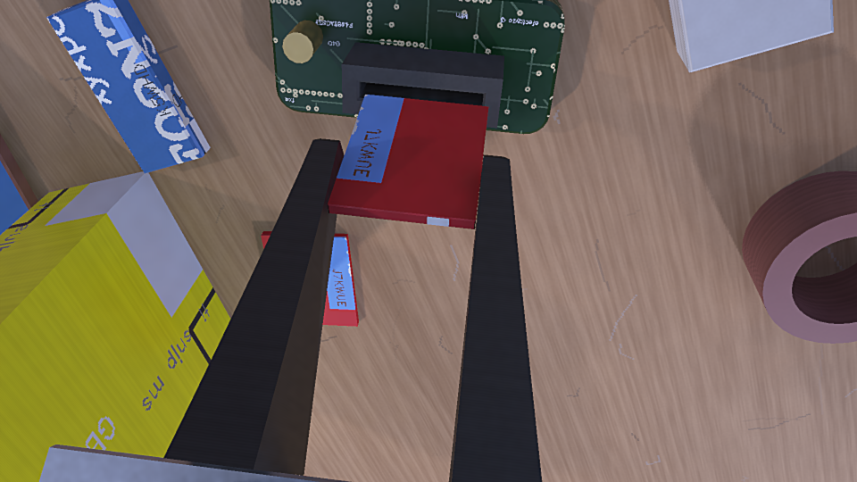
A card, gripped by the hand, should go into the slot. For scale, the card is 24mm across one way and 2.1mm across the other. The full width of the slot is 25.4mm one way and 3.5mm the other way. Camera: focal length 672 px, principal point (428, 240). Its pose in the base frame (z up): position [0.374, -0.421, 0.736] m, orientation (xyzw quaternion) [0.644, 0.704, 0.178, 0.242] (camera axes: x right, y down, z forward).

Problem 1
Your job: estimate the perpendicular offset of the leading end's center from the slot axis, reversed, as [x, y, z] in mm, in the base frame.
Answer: [1.3, -1.9, 0.0]

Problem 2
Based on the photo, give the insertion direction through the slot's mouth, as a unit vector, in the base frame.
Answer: [0.00, 0.00, -1.00]

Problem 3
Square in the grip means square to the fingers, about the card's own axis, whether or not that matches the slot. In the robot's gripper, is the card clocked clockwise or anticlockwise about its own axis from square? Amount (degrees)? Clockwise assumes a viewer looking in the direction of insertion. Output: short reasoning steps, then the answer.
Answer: Across its leading end, its midline runs from (365, 98) to (488, 110)
Square in the fingers, that would run from (365, 98) to (488, 110)
So it's rolled about 0°
Final answer: 0°

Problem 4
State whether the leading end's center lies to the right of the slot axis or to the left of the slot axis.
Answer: right

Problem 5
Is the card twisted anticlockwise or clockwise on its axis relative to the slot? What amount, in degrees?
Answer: 0°

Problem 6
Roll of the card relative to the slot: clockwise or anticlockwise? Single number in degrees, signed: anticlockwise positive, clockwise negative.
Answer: 0

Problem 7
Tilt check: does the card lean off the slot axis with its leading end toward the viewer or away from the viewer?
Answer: toward

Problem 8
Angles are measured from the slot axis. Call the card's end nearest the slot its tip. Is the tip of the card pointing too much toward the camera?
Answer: Yes

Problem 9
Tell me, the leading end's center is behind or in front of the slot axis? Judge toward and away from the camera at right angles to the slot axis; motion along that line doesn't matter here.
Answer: in front

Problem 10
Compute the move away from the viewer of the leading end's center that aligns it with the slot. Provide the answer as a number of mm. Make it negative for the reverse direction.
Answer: 1.7

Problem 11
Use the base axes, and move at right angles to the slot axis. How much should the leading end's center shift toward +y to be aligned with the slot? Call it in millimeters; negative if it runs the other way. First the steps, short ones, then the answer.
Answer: Move to the right ≈ -1.6 mm, along [0.22, 0.97, 0.00]
Move away from the viewer ≈ 1.7 mm, along [0.97, -0.22, 0.00]
y: -1.6 × 0.97 + 1.7 × -0.22 = -1.9 mm
Final answer: -1.9
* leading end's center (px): (426, 104)
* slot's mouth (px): (420, 96)
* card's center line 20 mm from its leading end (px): (411, 170)
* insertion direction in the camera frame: [0.11, -0.56, 0.82]
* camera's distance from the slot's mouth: 14.0 cm
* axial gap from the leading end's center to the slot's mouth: 6.7 mm
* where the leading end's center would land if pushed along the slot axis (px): (430, 91)
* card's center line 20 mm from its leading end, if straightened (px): (413, 151)
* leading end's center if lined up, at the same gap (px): (416, 109)
